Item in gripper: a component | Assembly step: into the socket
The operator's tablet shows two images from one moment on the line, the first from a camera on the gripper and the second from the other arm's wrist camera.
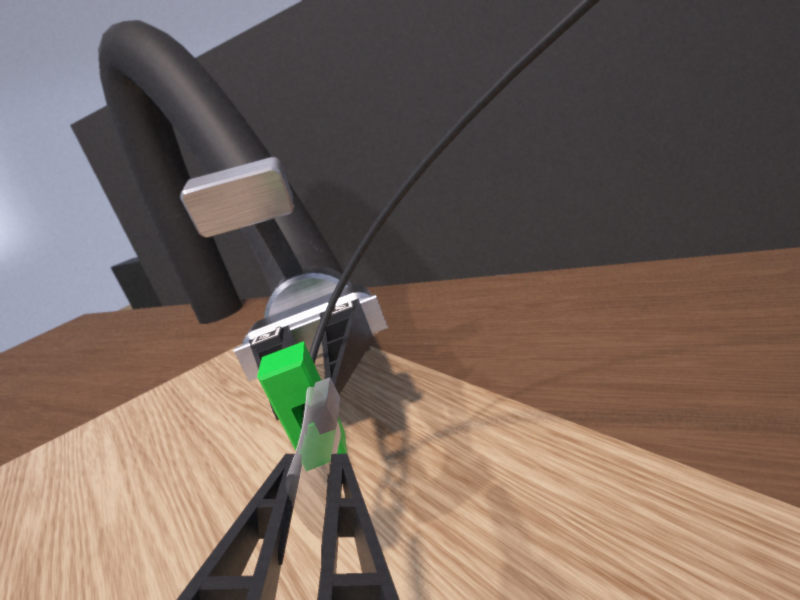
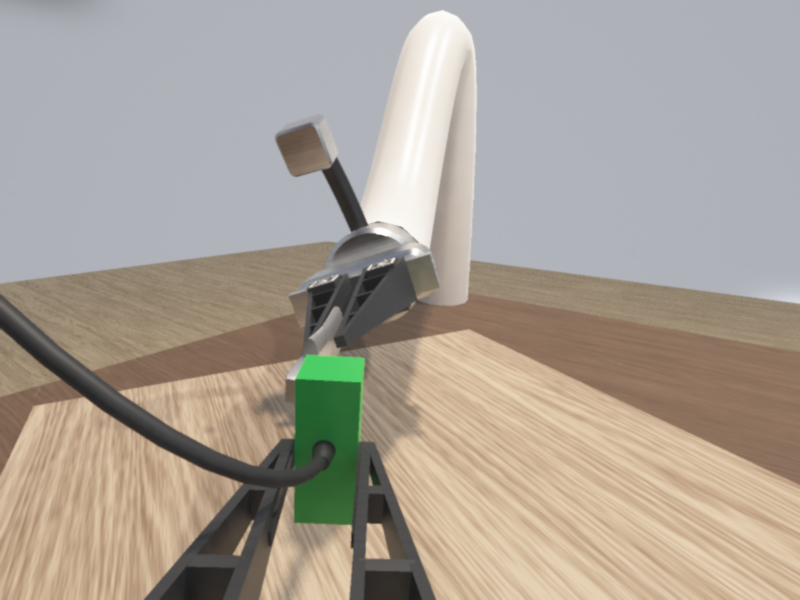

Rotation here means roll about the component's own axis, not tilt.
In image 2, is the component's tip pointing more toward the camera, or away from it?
toward
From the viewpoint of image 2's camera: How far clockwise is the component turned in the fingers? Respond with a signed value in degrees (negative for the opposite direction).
23.2
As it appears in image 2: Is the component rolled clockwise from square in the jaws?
yes
